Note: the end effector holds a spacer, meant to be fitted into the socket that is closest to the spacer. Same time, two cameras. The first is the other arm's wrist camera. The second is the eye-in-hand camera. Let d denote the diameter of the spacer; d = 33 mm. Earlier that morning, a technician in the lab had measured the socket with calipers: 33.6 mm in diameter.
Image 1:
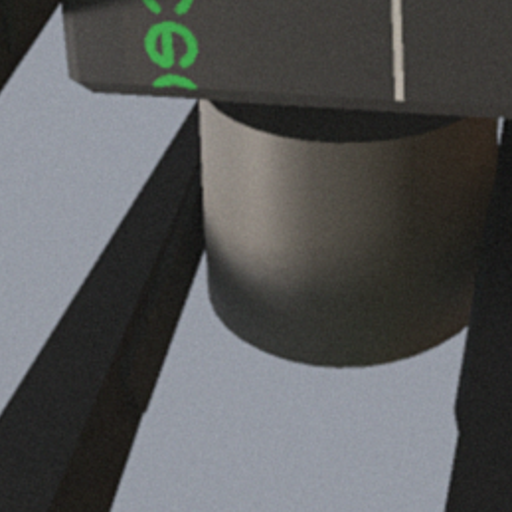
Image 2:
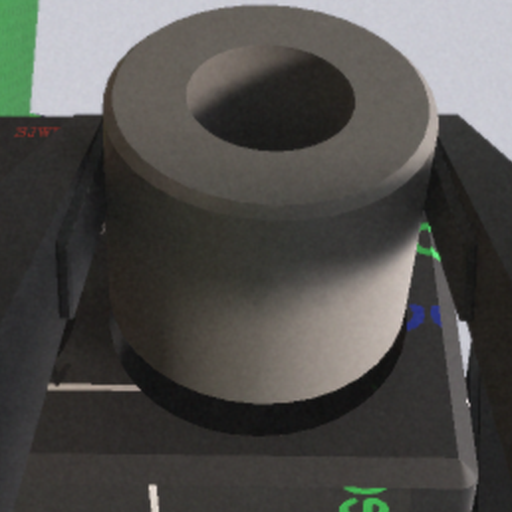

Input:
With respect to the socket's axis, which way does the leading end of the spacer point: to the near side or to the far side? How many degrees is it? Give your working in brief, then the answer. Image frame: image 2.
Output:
If it were straight, the spacer would be seen about 41° from end-on
It's seen about 43° from end-on
Its rear end leans 43 - 41 = 2° to the far side, so its leading end points to the near side
Final answer: 2 degrees to the near side
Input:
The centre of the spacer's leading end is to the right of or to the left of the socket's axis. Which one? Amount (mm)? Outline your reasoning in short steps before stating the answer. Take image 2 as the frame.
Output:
Leading end at (257, 283), socket at (257, 310)
Gap along the axis ≈ 4.5 mm
Pushed straight in, it lands at (257, 309)
Its miss has a component of 0.4 px left
Scale that way ≈ 8.8 px/mm
Offset = 0.4 / 8.8 = 0.0 mm
Final answer: 0.0 mm
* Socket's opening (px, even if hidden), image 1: (348, 30)
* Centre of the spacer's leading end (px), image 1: (351, 68)
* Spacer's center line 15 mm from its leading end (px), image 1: (351, 189)
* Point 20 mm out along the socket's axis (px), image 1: (356, 196)
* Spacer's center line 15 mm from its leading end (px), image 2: (264, 185)
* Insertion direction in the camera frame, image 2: [0.03, 0.74, 0.67]
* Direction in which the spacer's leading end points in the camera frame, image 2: [-0.02, 0.76, 0.65]
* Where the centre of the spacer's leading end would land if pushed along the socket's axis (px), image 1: (349, 30)
